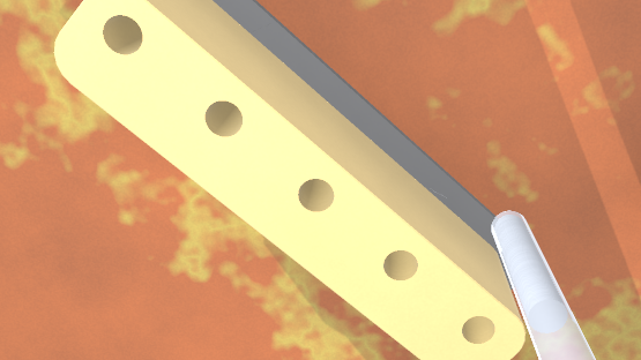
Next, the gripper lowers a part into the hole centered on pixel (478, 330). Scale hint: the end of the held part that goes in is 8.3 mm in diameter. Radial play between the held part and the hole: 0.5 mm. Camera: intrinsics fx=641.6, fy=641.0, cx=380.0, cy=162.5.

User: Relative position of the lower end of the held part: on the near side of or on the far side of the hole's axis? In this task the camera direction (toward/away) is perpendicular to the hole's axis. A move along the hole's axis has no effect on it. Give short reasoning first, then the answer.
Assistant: Leading end at (508,225), hole at (478,330)
Gap along the axis ≈ 16.7 mm
Pushed straight in, it lands at (495,196)
Its miss has a component of 122.7 px to the near side
Scale that way ≈ 3.29 px/mm
Offset = 122.7 / 3.29 = 37.3 mm
Answer: near side
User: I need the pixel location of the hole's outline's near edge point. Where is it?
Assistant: (473,316)
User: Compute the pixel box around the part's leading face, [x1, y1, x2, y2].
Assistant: [492, 210, 524, 239]
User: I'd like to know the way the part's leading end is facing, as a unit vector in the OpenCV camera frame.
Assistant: [0.00, -0.35, 0.94]
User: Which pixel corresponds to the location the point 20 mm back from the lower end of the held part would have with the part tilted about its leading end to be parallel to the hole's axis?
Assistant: (527,268)
